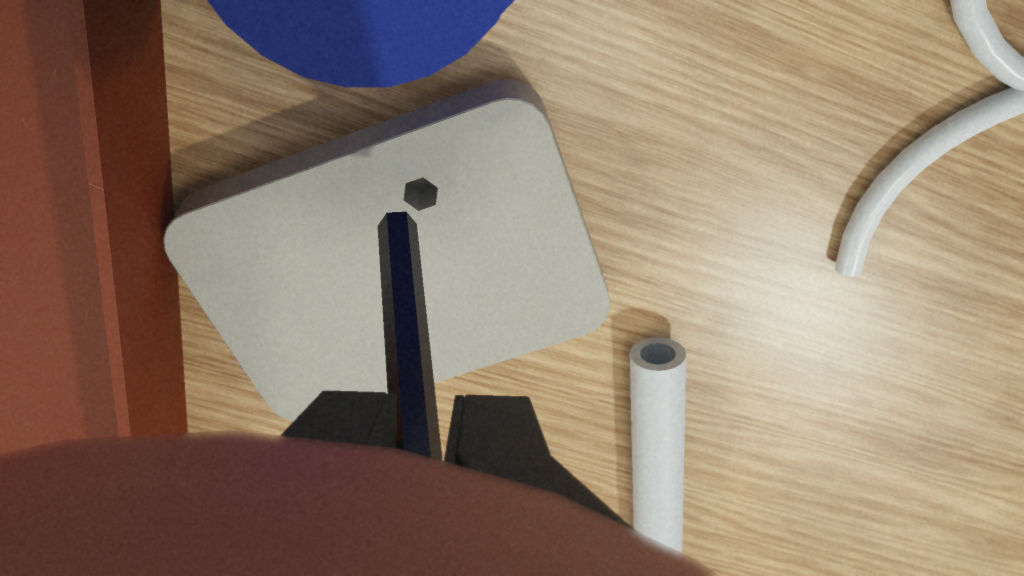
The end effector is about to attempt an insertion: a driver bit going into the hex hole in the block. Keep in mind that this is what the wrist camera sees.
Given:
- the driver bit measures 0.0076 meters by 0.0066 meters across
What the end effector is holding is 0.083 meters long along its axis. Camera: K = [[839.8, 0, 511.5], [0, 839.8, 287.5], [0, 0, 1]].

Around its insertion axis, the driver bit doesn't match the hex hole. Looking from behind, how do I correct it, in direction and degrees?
Counter-clockwise by 22°

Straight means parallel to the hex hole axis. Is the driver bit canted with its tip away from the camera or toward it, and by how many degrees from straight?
Tip toward the camera, 13°

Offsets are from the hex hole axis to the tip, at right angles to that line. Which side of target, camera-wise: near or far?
Near.

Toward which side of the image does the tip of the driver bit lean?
Left

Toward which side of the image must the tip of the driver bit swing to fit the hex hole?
Right

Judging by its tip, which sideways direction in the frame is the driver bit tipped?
Left

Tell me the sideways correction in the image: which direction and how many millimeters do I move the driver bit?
Right, 4 mm

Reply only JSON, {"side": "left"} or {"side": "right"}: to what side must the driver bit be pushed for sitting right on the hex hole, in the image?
{"side": "right"}
